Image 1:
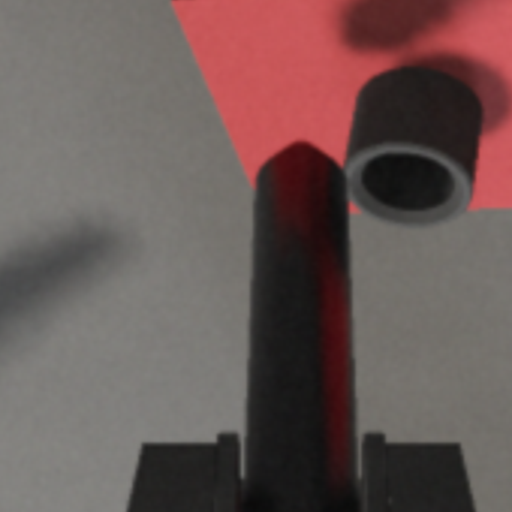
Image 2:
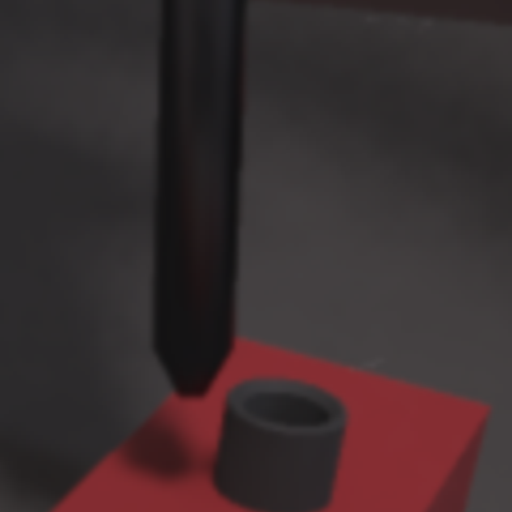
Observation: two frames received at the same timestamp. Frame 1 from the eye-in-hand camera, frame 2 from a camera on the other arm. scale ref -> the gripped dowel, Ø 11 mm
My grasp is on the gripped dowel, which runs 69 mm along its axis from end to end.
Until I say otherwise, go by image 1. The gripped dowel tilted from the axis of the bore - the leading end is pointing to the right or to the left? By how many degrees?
8° left

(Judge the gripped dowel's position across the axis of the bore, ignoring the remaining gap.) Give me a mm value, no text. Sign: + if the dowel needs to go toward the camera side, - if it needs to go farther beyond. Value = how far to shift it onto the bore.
-6.0

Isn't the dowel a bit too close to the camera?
Yes

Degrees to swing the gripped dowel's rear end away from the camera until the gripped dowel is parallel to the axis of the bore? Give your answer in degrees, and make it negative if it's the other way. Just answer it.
15

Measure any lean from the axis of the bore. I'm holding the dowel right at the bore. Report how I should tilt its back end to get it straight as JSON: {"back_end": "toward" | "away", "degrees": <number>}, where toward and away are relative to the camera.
{"back_end": "away", "degrees": 15}
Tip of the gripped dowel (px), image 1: x=301, y=152
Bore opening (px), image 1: x=406, y=189
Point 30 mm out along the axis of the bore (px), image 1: x=373, y=394
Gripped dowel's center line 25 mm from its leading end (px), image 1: x=301, y=290
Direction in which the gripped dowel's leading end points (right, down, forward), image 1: [0.00, -0.67, 0.74]
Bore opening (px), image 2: x=287, y=402
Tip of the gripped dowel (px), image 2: x=191, y=396
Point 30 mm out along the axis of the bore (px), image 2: x=327, y=188
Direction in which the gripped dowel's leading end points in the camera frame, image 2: [-0.01, 0.97, 0.25]
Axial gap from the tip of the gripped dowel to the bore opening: 2.1 mm
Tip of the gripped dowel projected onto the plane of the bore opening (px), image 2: x=188, y=411
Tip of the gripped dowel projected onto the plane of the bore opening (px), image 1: x=304, y=139

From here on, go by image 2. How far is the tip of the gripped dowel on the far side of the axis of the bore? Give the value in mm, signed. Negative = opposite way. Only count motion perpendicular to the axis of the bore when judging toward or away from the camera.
-7.6

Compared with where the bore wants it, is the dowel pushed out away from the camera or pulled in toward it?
Pulled in
